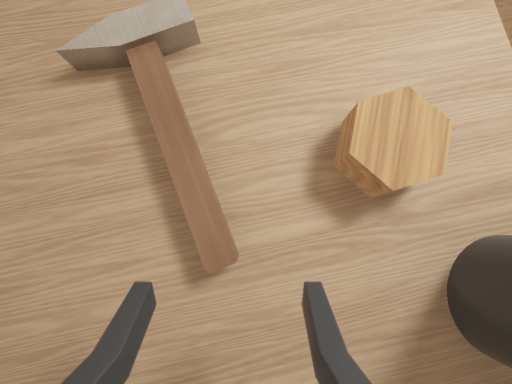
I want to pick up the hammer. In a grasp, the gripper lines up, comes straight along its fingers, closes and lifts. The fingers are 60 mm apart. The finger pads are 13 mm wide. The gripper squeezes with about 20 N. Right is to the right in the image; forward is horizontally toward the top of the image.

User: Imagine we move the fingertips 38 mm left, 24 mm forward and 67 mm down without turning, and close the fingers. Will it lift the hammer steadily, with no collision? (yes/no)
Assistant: no
